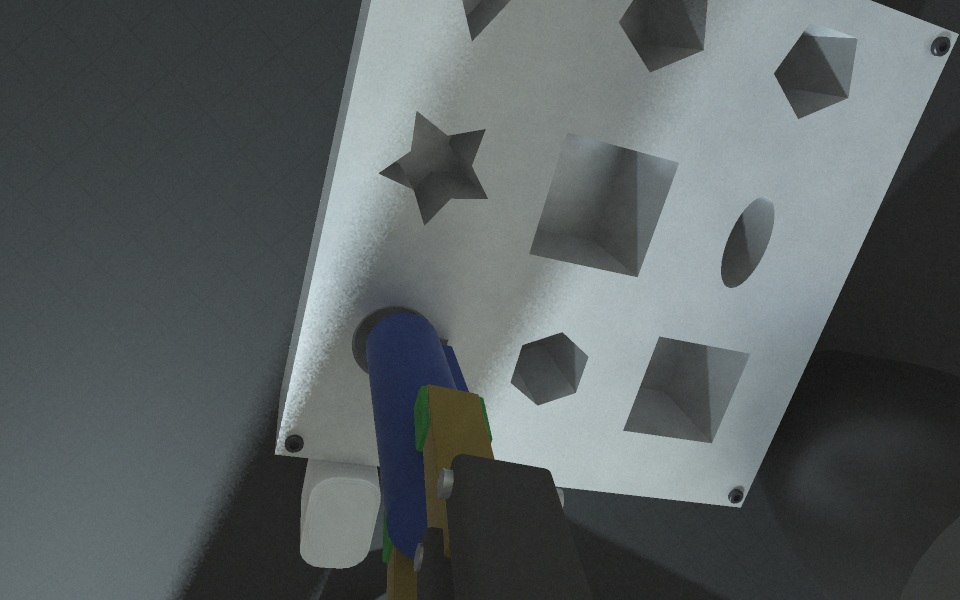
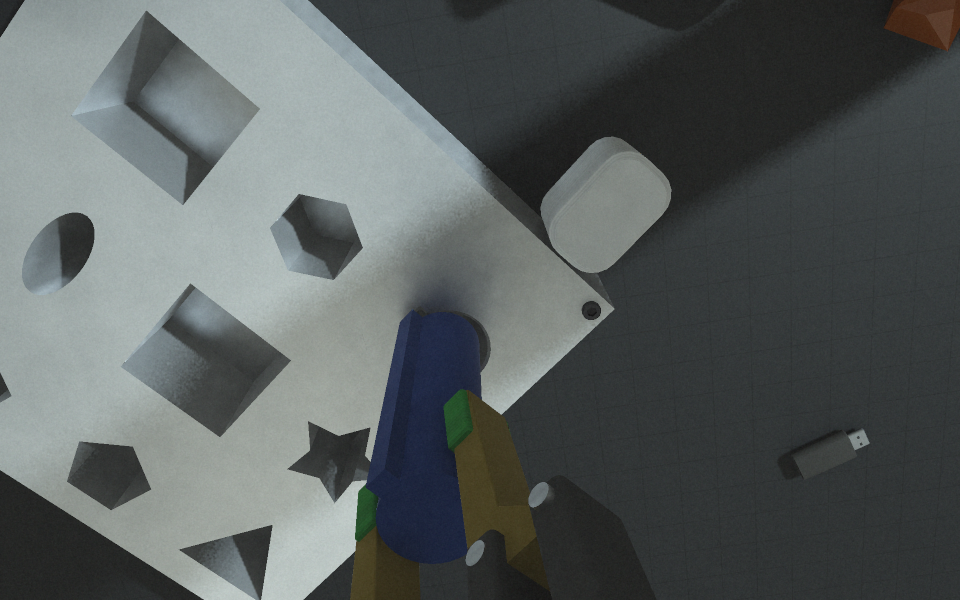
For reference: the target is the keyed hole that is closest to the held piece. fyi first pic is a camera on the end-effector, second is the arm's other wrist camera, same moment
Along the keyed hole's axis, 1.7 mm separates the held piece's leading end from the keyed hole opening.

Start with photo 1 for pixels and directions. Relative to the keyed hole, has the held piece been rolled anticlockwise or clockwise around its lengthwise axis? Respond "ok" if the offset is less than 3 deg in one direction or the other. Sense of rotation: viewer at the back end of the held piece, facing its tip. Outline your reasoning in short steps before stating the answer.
Across its tip, its midline runs from (360, 339) to (443, 353)
Matched to the keyed hole, that would run from (360, 339) to (443, 353)
So it's rolled about 0°
=> ok

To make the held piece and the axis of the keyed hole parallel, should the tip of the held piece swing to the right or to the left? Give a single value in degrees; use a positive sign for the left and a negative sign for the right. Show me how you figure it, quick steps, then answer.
Tip at (403, 346)
30 mm back along its center line: (413, 390)
If it were straight, that would be at (414, 391)
The difference has a component of 1.3 px to the left
At about 3.48 px/mm, that's 1.3 / 3.48 = 0.4 mm
Its back end leans asin(0.4 / 30) = 1° that way, so its tip points to the right
=> 1

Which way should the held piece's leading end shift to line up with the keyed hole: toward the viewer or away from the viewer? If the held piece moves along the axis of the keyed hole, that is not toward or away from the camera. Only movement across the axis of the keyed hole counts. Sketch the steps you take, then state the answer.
Photo 1: tip at (403, 346), keyed hole at (393, 343)
Photo 2: tip at (442, 345), keyed hole at (449, 348)
Let g be the gap along the axis, d the offset away from photo 1's camera, and s the offset to the right in photo 1
s ≈ 2.7 mm
In photo 1 it looks 1.7 mm out along the axis: 0.43 g + 0.9 d - 0.01 s = 1.7
In photo 2 it looks -0.8 mm out along the axis: 0.42 g - 0.88 d - 0.2 s = -0.8
Solving: g = 1.7 mm, d = 1.1 mm
=> Toward

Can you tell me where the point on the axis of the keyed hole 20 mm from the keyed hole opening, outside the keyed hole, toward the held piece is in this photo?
(400, 371)

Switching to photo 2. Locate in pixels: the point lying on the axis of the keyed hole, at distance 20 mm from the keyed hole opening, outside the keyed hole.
(447, 376)

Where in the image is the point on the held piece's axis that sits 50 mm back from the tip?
(437, 426)

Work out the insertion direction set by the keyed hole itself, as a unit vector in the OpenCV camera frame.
[-0.01, -0.36, 0.93]

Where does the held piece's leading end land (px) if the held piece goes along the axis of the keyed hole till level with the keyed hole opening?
(443, 343)

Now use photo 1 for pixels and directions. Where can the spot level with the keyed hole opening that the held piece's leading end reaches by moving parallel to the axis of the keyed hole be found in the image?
(402, 344)
